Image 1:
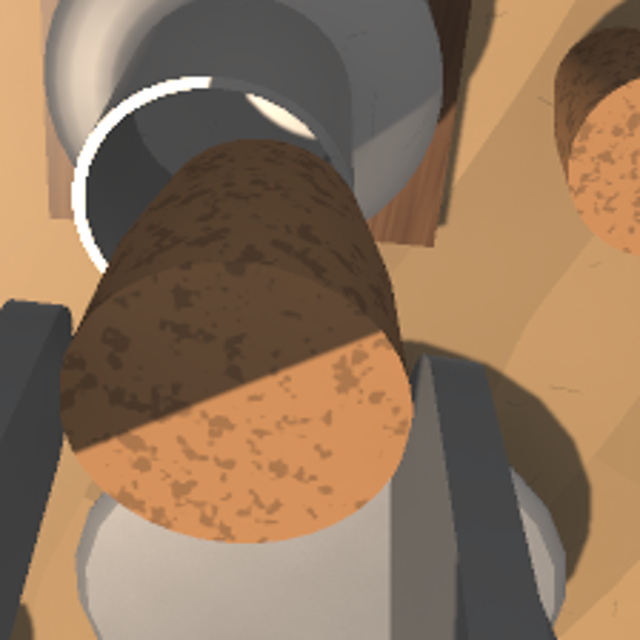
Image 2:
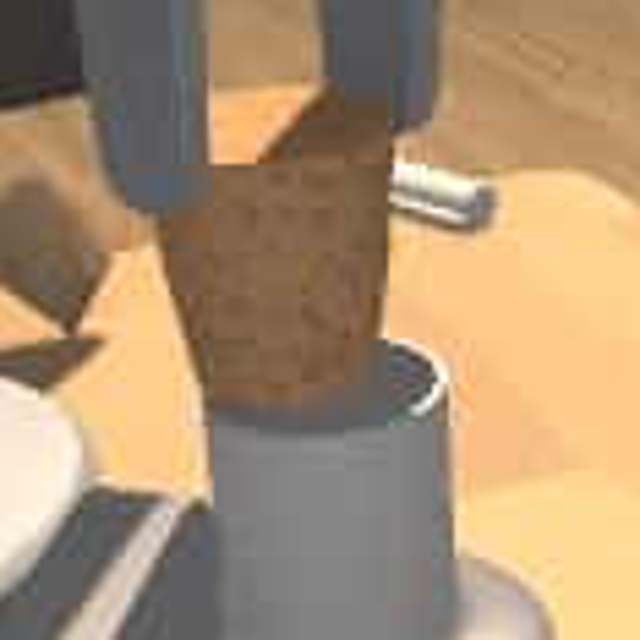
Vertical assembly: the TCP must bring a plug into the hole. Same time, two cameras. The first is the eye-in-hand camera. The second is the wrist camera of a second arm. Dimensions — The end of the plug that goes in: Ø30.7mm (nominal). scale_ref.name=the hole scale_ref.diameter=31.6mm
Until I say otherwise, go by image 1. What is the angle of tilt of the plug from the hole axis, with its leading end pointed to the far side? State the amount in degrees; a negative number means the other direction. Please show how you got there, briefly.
If it were straight, the plug would be seen about 28° from end-on
It's seen about 28° from end-on
Its tail end leans 28 - 28 = 0°
Final answer: 0
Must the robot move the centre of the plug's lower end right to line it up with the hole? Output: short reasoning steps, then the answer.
Leading end at (258, 233), hole at (211, 208)
Gap along the axis ≈ 4.0 mm
Pushed straight in, it lands at (260, 218)
Its miss has a component of 49.9 px right
Scale that way ≈ 8.25 px/mm
Offset = 49.9 / 8.25 = 6.0 mm
Final answer: No
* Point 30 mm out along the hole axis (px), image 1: (180, 347)
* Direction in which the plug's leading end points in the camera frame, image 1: [0.06, -0.65, 0.76]
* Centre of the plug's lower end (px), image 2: (285, 369)
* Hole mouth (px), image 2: (323, 382)
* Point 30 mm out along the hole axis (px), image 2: (309, 179)
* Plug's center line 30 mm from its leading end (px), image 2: (270, 162)
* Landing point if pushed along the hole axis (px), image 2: (288, 395)
